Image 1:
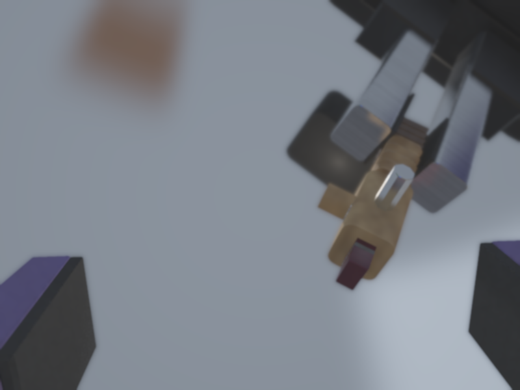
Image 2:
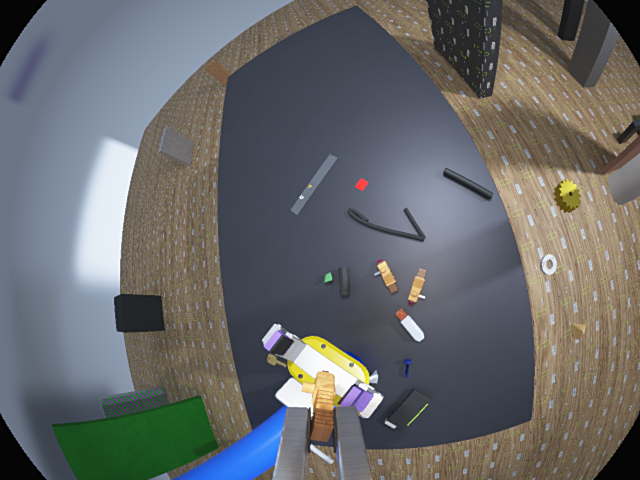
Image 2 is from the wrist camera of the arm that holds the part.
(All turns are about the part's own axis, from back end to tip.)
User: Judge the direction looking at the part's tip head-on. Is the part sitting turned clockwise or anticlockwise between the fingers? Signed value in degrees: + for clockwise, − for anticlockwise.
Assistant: -12
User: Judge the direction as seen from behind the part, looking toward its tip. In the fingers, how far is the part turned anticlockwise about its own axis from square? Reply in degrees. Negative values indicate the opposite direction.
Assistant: -12
